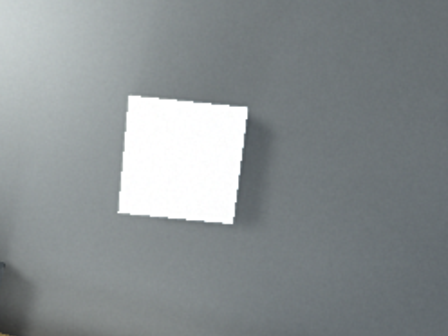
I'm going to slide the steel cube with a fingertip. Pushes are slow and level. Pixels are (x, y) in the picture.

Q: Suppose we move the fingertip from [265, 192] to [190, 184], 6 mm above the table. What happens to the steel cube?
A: It slides, and turns clockwise by about 20° (seen from above).

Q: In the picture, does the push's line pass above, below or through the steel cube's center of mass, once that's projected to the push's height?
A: Below it

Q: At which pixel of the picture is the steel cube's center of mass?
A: [179, 155]

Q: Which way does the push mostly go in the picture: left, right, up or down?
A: left
